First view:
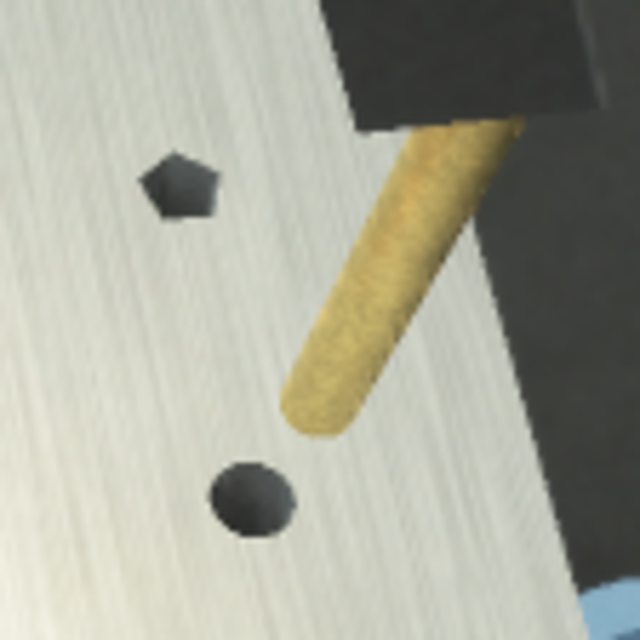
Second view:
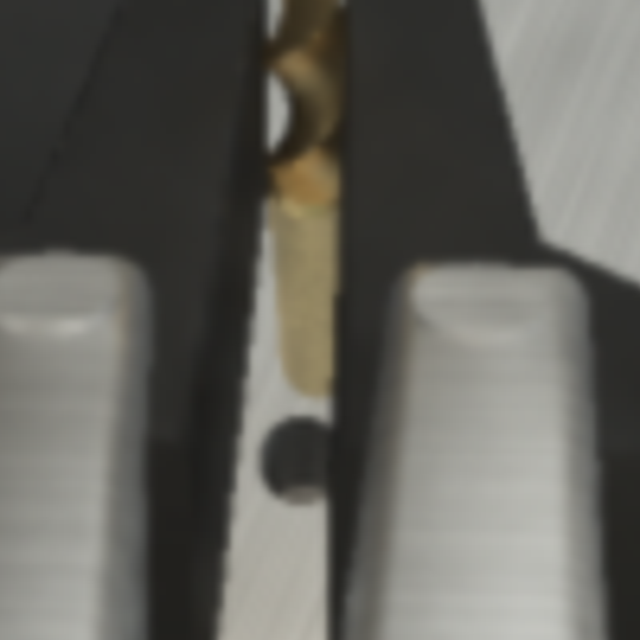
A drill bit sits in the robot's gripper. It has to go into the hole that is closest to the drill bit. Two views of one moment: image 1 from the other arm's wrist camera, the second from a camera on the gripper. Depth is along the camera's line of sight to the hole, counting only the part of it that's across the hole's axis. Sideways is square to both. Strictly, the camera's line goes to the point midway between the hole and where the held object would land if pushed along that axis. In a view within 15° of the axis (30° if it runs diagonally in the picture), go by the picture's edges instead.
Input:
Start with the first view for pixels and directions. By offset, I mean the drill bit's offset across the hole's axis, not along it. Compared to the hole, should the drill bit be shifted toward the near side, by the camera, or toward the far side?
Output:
Toward the far side, 2.1 mm.

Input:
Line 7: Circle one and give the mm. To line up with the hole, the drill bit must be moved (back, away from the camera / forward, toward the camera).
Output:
Back, away from the camera, 2.1 mm
